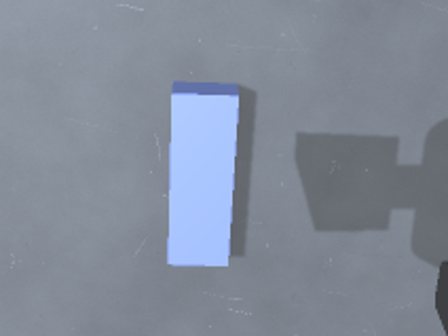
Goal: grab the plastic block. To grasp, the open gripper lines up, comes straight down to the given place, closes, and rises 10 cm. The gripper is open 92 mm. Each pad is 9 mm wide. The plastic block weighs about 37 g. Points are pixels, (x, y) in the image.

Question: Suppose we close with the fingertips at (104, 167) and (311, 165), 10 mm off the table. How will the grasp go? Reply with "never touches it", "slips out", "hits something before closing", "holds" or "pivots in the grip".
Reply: holds
